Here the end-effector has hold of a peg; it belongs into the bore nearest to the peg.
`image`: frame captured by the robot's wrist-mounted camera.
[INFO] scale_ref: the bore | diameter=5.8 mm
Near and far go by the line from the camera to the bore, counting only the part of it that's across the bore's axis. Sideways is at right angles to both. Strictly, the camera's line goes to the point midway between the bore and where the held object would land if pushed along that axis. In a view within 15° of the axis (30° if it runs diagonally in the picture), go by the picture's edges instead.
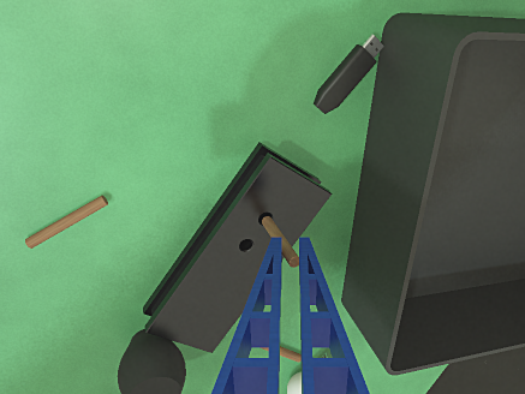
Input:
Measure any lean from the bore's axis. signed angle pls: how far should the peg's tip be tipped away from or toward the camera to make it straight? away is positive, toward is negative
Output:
-3°

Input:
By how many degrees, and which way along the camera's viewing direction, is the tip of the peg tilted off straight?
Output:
3° away from the camera

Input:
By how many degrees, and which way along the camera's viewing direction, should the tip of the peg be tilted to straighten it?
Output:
3° toward the camera

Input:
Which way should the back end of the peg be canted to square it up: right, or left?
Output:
It should be canted left.
